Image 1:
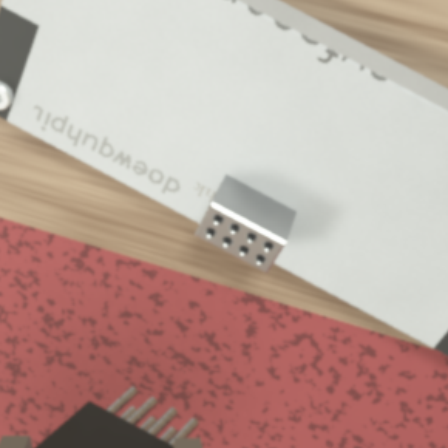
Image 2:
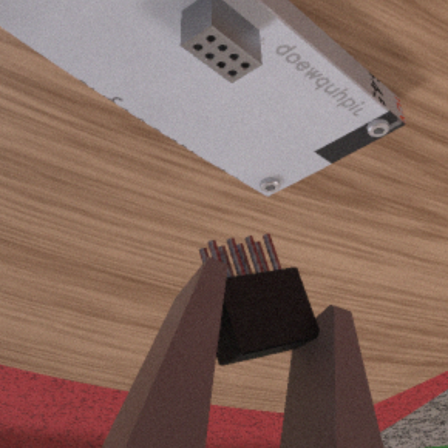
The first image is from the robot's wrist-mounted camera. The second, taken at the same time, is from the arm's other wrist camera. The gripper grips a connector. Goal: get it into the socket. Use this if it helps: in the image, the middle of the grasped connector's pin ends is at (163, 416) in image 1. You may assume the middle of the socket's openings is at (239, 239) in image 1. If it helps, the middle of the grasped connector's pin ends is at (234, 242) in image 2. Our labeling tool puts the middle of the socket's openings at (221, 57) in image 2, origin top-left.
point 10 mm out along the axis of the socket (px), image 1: (225, 272)
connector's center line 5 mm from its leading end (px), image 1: (141, 437)
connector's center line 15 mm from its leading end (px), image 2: (262, 327)
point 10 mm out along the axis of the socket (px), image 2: (223, 94)
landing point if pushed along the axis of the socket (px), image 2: (225, 56)
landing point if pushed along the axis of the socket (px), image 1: (236, 241)
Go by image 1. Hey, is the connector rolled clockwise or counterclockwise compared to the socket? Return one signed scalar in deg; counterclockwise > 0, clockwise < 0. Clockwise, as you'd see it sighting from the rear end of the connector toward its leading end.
22.6
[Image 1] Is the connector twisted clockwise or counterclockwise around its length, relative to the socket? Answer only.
counterclockwise
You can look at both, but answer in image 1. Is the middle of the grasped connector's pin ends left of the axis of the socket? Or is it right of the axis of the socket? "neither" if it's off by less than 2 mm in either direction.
neither
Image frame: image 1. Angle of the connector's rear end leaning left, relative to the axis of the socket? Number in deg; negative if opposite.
18.4
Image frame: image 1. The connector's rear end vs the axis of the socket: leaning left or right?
left
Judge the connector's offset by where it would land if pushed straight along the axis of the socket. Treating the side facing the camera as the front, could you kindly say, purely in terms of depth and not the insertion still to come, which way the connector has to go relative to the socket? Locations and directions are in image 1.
Toward the front
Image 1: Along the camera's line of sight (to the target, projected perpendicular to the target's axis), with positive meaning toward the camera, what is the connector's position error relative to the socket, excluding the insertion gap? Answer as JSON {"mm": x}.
{"mm": -0.7}
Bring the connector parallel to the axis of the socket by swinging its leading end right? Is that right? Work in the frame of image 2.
yes
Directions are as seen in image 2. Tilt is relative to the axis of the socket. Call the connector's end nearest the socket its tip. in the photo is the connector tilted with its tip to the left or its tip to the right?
left
